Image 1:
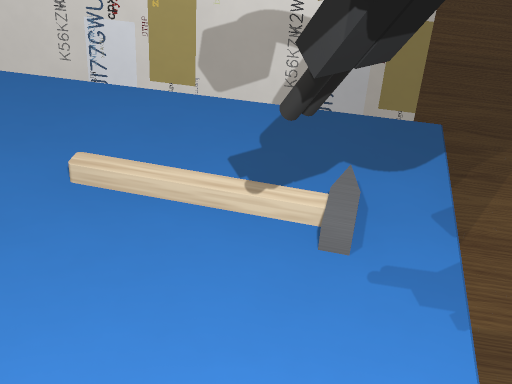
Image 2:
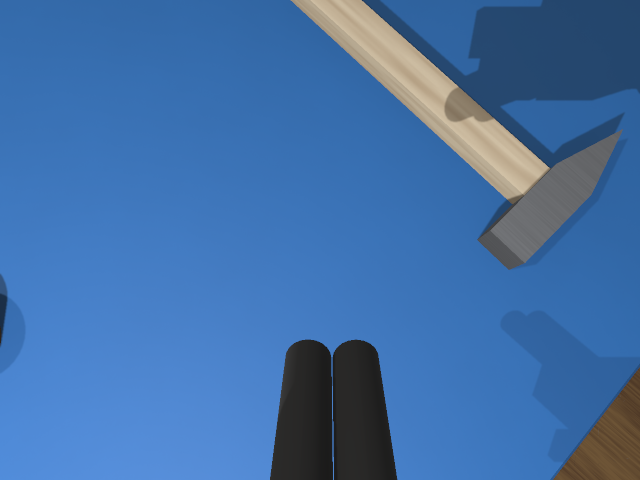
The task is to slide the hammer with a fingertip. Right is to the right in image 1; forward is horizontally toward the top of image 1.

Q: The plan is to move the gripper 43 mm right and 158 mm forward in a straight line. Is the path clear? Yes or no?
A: Yes
